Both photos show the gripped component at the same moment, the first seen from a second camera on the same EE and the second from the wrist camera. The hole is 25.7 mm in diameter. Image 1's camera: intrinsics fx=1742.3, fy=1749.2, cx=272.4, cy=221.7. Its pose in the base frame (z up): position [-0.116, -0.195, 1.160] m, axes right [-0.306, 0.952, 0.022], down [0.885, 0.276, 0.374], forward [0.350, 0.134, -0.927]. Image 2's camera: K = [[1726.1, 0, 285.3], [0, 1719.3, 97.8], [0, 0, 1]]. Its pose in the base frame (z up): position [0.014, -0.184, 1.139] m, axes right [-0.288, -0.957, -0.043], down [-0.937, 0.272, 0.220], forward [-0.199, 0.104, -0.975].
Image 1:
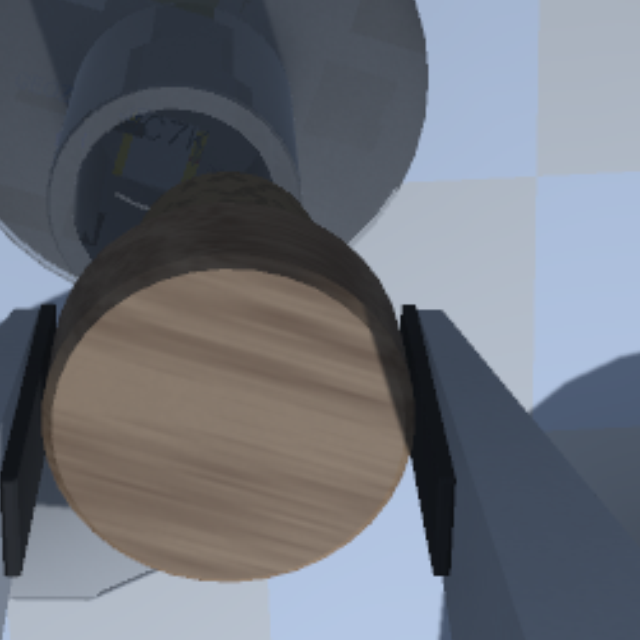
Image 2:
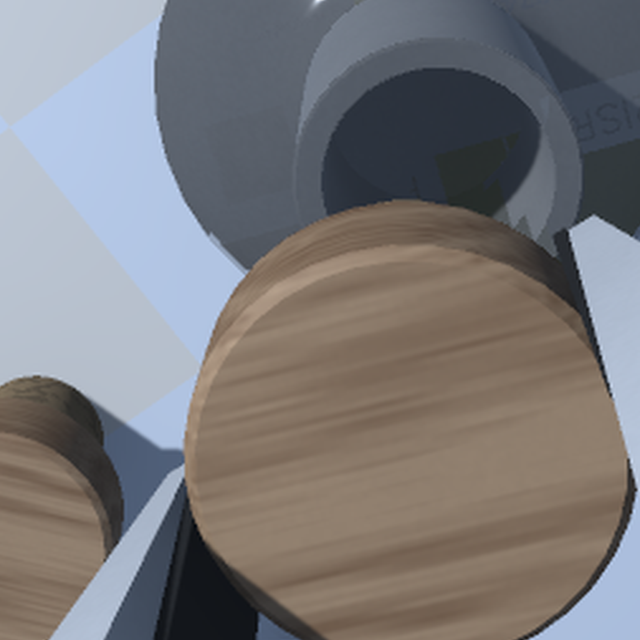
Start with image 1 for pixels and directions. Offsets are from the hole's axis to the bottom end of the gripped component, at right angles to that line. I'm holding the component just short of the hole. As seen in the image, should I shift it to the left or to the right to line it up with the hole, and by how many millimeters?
To the left, 6.5 mm

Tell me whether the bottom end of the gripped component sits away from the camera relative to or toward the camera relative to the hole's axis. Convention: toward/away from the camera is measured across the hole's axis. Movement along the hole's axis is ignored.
Toward

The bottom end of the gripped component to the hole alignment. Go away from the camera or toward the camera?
Away

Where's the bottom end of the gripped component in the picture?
[226, 259]

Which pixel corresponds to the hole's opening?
[174, 206]

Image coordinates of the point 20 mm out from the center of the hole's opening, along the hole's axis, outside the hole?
[169, 270]

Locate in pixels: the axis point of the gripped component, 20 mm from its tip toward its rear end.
[227, 340]

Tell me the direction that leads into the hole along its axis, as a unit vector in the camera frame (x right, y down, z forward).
[-0.02, -0.37, 0.93]

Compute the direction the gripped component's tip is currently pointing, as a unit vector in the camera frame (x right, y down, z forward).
[-0.03, -0.39, 0.92]

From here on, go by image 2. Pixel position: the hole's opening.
[438, 181]

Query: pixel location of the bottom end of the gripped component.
[406, 304]

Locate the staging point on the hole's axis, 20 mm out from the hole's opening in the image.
[446, 235]

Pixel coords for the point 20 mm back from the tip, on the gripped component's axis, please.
[408, 379]

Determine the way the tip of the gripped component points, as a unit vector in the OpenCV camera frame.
[0.06, -0.21, 0.98]

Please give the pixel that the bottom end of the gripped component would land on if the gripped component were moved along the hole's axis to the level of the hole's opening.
[401, 233]

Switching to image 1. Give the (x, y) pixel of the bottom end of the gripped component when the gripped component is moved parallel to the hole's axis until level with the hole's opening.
[227, 185]
